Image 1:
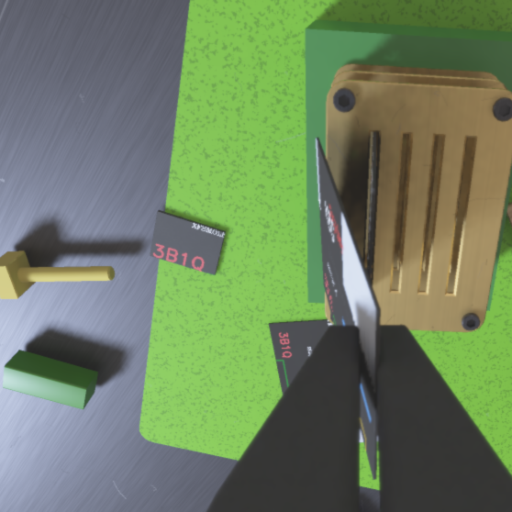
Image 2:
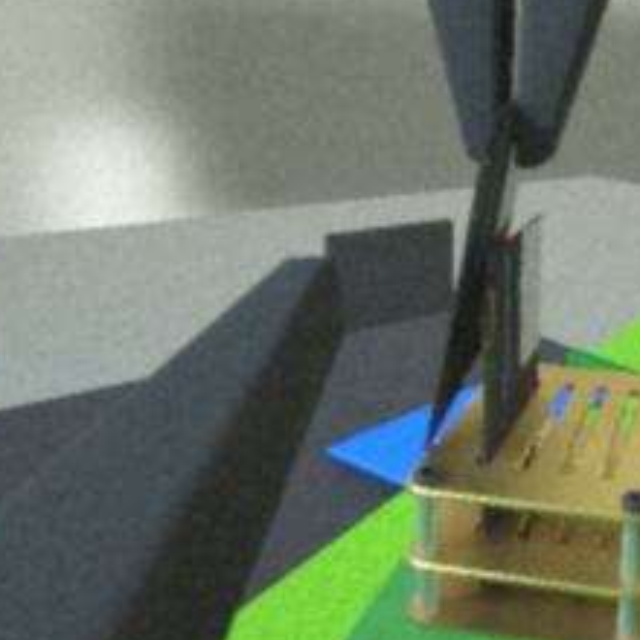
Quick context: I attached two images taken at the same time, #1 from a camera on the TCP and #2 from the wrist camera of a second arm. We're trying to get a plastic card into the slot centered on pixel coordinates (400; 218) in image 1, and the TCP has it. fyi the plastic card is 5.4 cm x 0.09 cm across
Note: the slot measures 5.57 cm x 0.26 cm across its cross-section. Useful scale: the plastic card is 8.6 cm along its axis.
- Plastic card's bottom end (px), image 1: (321, 217)
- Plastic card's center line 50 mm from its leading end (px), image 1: (347, 308)
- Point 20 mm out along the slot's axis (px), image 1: (402, 242)
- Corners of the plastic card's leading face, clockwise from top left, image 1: (315, 141), (318, 141), (325, 280), (323, 280)
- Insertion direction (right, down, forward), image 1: [-0.01, -0.52, 0.85]
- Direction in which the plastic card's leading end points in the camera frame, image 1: [-0.22, -0.63, 0.75]
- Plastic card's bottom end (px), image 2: (456, 396)
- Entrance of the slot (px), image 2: (548, 421)
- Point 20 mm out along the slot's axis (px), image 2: (551, 351)
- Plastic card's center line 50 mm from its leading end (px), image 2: (490, 232)
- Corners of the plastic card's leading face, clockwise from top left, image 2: (478, 352), (481, 353), (428, 449), (424, 448)
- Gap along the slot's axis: 4.1 mm
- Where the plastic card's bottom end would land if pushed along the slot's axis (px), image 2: (455, 410)
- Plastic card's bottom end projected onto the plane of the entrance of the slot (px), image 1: (322, 212)
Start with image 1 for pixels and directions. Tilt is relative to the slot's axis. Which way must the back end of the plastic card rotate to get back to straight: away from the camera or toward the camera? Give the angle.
Toward the camera, 7.7°
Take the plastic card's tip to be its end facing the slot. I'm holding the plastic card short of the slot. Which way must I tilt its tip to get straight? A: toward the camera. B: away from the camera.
B
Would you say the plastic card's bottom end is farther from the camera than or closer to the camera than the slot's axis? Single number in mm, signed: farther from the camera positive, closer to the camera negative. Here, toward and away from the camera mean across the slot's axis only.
-0.2
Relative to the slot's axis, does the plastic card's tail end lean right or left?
Right
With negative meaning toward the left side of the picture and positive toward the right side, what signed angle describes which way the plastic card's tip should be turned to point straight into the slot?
+12.9°
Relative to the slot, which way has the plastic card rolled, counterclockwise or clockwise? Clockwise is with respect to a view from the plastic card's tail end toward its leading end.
Counterclockwise
